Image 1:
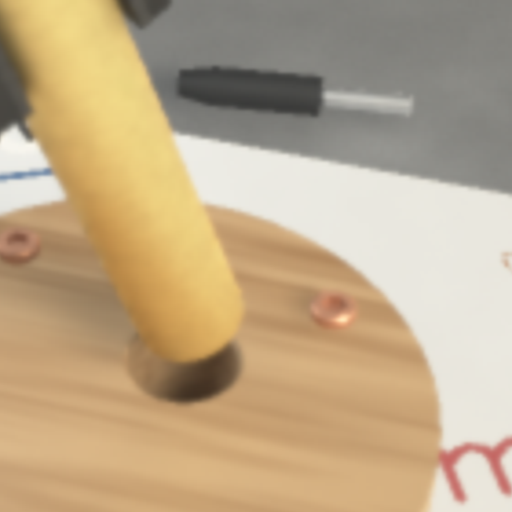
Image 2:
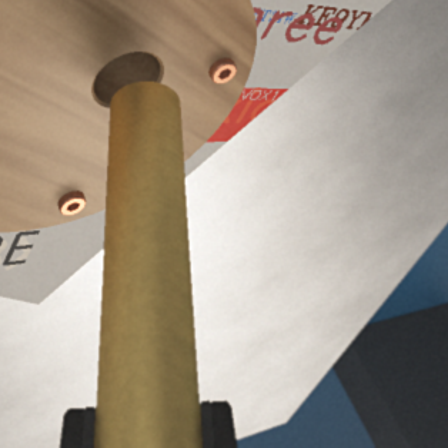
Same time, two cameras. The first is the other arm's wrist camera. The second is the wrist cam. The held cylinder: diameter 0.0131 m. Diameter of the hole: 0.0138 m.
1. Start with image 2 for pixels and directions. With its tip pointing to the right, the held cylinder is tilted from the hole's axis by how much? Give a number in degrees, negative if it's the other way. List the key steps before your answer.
Tip at (145, 105)
50 mm back along its center line: (148, 424)
If it were straight, that would be at (279, 390)
The difference has a component of 132.9 px to the left
At about 8.19 px/mm, that's 132.9 / 8.19 = 16.2 mm
Its tail end leans asin(16.2 / 50) = 19° that way, so its tip points to the right
Answer: 19

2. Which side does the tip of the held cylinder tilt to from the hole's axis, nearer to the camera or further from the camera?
further

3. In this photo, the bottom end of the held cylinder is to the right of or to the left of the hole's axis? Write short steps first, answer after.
Tip at (145, 105), hole at (128, 80)
Gap along the axis ≈ 7.0 mm
Pushed straight in, it lands at (133, 79)
Its miss has a component of 4.7 px to the right
Scale that way ≈ 5.22 px/mm
Offset = 4.7 / 5.22 = 0.9 mm
Answer: right
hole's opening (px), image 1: (183, 359)
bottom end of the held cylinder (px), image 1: (190, 315)
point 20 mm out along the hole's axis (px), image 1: (185, 237)
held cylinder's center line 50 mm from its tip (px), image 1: (55, 33)
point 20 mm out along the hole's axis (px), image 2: (166, 163)
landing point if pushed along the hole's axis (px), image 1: (189, 356)
